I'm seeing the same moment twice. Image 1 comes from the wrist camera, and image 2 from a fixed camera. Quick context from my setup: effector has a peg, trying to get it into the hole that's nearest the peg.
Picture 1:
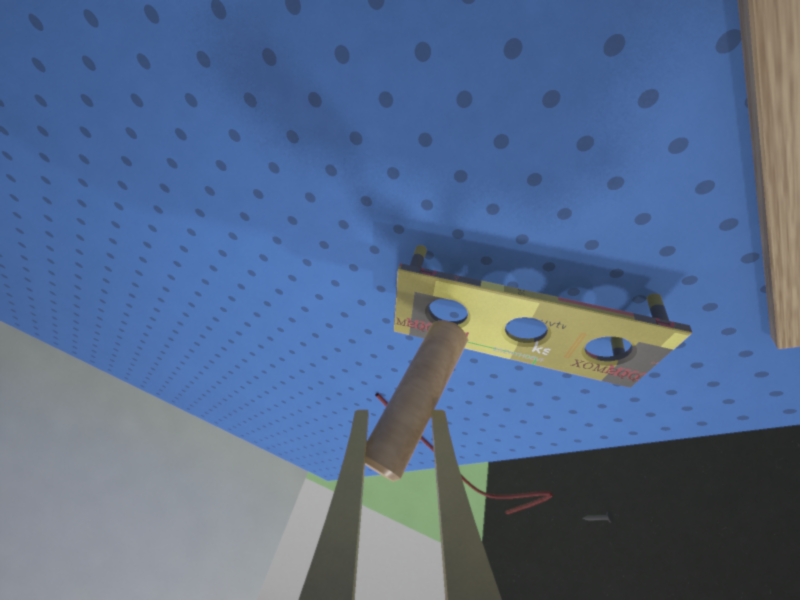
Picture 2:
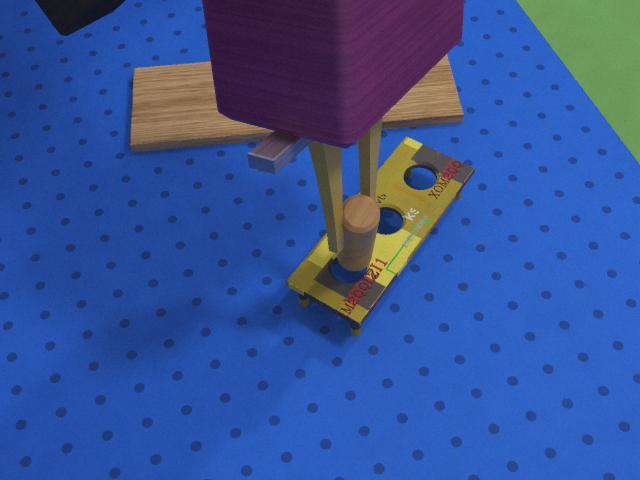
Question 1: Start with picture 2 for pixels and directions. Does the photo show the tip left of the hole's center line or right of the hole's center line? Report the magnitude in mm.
2.5 mm right
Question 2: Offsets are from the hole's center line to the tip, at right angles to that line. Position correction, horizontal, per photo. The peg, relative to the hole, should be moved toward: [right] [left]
Left
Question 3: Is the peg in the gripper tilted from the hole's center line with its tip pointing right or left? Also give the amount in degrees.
2 degrees left
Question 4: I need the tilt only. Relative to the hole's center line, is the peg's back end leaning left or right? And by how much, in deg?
2 degrees right
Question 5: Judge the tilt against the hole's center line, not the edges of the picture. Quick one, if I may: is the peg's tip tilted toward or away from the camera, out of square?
Away
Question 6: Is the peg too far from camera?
Yes
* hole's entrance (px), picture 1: (447, 314)
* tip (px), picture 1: (451, 329)
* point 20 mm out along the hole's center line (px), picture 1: (439, 353)
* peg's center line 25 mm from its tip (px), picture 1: (424, 381)
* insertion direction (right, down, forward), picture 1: [0.24, -0.71, 0.66]
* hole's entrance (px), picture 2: (348, 266)
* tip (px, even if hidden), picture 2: (354, 255)
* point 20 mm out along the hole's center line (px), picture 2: (348, 241)
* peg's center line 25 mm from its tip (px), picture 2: (356, 239)
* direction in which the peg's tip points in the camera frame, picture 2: [0.00, 0.30, 0.95]
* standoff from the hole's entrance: 6.3 mm
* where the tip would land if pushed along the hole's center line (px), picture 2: (354, 263)
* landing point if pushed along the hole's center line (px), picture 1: (453, 318)
